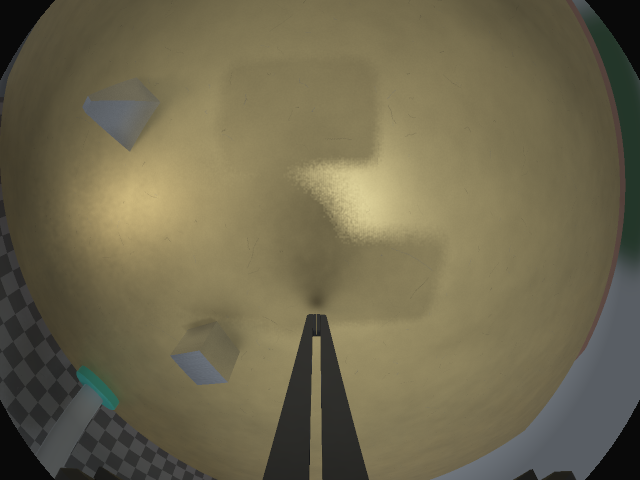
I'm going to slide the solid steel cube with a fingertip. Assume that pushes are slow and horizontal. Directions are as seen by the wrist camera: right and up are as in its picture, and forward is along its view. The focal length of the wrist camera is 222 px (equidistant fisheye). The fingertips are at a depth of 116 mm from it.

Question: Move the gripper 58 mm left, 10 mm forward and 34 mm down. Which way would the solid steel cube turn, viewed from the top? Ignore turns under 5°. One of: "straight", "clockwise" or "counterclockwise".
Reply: clockwise
